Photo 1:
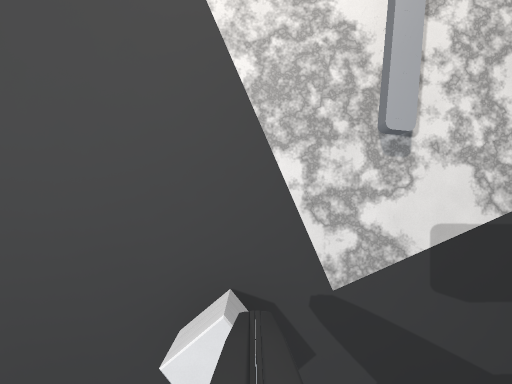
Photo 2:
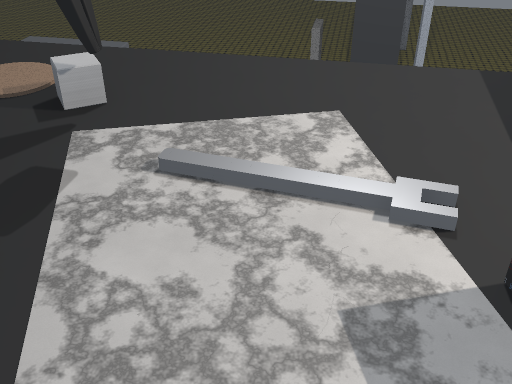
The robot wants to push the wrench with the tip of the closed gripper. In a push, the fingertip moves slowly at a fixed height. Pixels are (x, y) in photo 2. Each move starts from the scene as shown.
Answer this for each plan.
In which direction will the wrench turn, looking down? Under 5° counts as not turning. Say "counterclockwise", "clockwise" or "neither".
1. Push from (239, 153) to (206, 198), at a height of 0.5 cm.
counterclockwise
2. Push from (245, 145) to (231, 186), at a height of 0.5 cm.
counterclockwise
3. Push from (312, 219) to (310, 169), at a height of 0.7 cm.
neither
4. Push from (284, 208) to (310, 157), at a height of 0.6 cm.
clockwise
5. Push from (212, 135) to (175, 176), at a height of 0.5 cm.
counterclockwise
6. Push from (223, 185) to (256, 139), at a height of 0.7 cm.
clockwise
